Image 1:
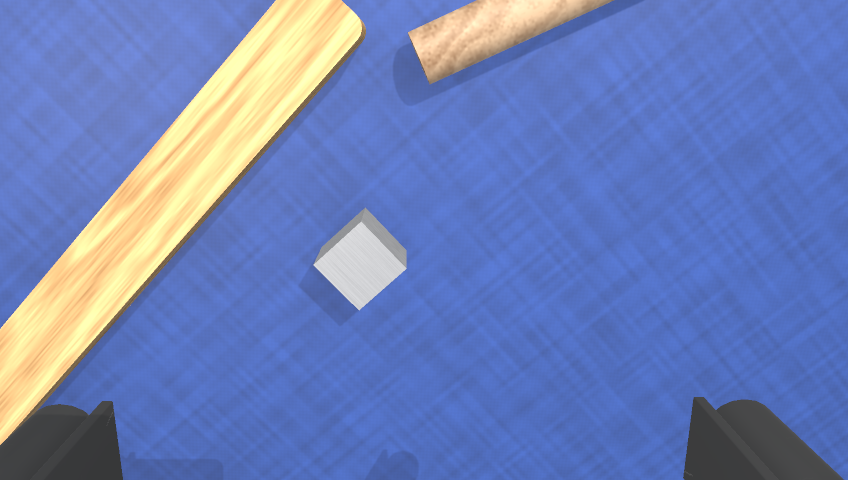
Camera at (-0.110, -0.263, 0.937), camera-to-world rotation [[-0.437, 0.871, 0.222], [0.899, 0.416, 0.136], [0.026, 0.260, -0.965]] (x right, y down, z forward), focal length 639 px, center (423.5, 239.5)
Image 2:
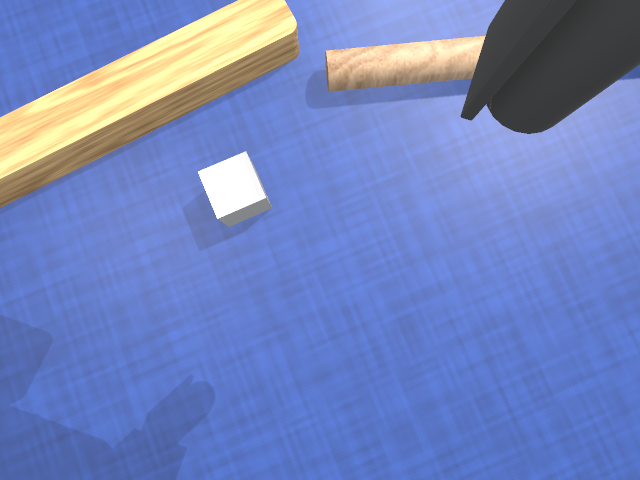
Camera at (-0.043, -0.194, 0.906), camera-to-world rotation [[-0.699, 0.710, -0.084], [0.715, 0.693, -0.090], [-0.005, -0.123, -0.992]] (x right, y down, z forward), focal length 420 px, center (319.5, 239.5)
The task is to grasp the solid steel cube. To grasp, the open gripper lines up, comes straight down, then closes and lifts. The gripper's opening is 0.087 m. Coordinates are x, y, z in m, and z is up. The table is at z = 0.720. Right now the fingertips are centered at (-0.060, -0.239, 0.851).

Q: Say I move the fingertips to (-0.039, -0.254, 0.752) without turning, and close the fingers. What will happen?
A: The fingers miss it, and close on air.
